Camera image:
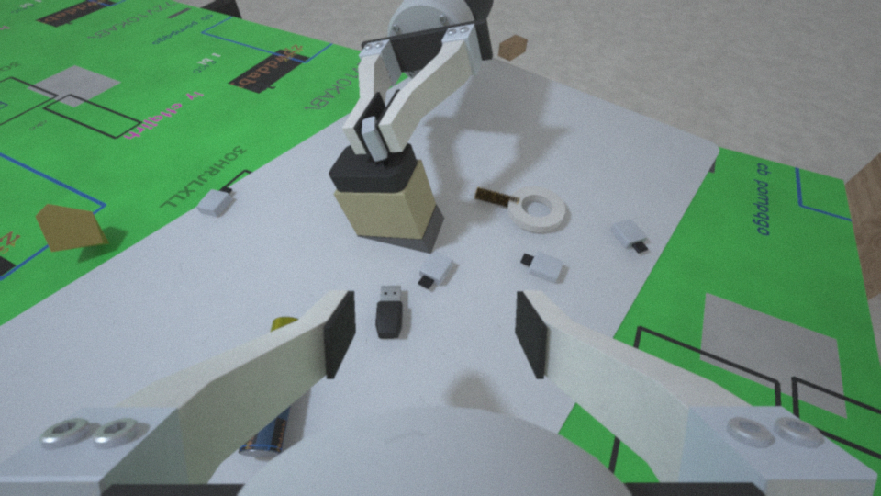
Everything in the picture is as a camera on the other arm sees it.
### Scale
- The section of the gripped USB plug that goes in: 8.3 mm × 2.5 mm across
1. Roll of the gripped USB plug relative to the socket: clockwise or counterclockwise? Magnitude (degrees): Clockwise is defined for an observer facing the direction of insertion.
Hard to tell from this view: somewhere between 16° counterclockwise and 46° counterclockwise. A closer look or another angle would help.
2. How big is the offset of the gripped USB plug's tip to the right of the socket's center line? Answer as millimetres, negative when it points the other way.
3
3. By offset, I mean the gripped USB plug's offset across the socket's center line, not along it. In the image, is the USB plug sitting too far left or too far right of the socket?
Right
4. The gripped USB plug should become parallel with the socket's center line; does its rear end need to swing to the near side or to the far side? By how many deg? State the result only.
0°
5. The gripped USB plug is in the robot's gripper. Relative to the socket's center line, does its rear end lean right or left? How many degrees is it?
left, 3°
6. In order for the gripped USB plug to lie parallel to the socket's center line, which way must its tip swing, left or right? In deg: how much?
left, 3°
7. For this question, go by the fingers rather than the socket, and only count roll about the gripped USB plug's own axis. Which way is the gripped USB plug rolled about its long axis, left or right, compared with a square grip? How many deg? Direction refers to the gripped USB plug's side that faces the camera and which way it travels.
Can't tell exactly from this view: probably between 12° right and 42° right. A closer look or another angle would help.
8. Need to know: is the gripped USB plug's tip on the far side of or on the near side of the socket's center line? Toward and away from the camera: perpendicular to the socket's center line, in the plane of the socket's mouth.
near side
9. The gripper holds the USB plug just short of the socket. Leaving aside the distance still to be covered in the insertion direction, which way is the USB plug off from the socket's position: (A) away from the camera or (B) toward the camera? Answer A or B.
B
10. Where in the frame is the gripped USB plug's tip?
(386, 162)
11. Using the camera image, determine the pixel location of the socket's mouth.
(380, 160)
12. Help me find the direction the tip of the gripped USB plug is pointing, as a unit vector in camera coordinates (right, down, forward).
[0.27, 0.63, 0.73]
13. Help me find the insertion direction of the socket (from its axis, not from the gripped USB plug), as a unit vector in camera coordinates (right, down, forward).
[0.23, 0.65, 0.73]
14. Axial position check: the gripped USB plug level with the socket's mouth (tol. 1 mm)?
yes
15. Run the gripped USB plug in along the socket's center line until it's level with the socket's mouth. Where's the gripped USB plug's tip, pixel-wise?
(386, 162)
